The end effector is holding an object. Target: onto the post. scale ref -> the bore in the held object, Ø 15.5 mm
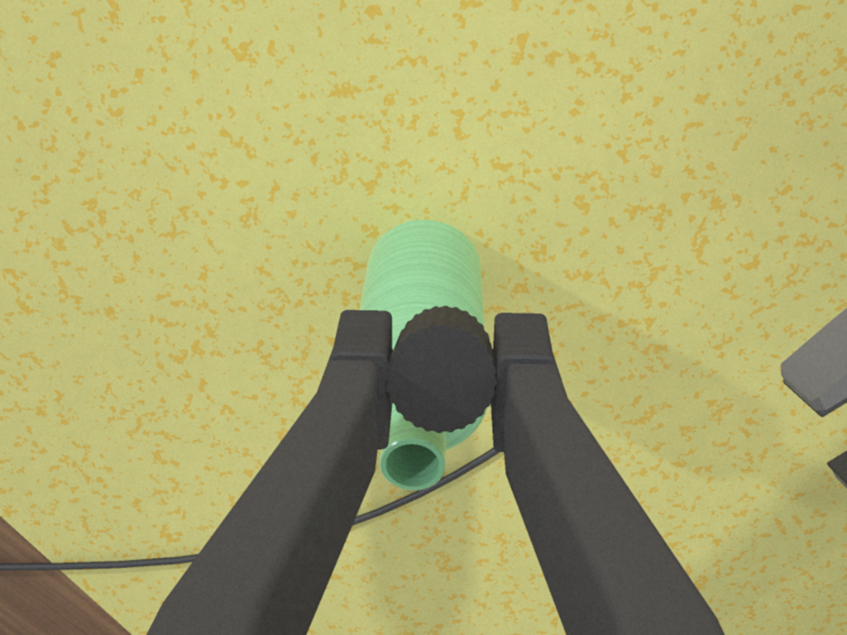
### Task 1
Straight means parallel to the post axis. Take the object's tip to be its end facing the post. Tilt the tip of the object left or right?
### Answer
Left
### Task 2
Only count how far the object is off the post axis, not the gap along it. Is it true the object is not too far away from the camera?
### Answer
Yes
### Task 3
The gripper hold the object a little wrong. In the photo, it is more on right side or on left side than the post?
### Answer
Right side
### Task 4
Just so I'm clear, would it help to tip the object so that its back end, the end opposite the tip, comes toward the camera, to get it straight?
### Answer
No
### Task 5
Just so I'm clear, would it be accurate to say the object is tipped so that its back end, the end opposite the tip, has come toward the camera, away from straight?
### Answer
Yes
